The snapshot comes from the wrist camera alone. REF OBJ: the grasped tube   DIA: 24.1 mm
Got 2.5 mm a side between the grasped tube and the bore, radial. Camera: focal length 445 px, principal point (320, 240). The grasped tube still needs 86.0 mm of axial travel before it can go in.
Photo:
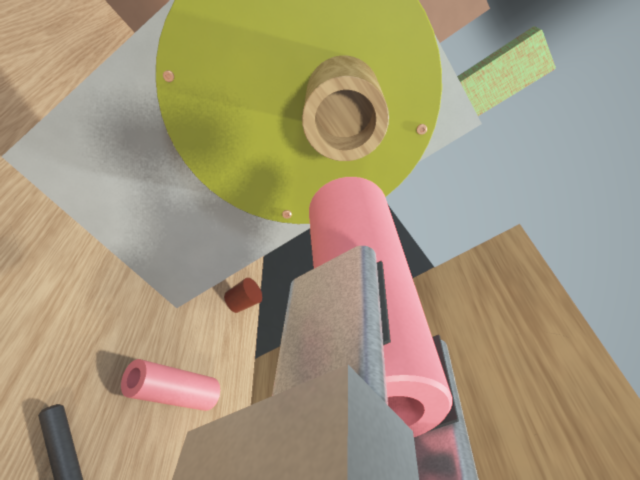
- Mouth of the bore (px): (345, 121)
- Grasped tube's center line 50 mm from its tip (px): (375, 342)
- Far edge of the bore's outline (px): (347, 150)
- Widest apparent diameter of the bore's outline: 62 px
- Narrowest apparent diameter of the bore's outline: 60 px
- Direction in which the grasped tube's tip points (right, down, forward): [-0.07, -0.63, 0.77]
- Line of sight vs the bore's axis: 18°
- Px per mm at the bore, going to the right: 2.1
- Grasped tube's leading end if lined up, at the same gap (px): (354, 210)
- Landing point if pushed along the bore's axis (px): (341, 121)
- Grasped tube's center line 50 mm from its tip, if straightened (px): (356, 324)
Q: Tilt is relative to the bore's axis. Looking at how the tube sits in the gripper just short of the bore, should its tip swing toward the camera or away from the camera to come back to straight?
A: Its tip should swing 7° away from the camera.
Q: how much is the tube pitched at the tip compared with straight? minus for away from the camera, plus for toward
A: +7°
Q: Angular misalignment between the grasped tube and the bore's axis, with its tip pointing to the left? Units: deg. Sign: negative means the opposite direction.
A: 4
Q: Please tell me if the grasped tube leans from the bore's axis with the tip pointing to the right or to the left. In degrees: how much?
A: Left, 4°
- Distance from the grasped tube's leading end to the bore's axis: 2.1 mm
